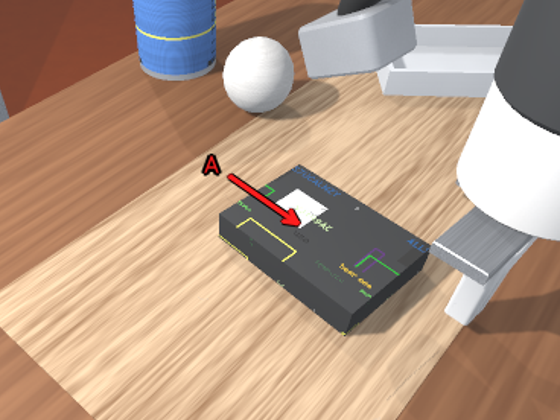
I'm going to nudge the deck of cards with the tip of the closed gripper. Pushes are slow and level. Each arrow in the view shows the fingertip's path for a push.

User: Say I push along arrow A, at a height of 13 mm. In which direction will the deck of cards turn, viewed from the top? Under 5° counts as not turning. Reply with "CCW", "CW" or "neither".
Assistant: neither
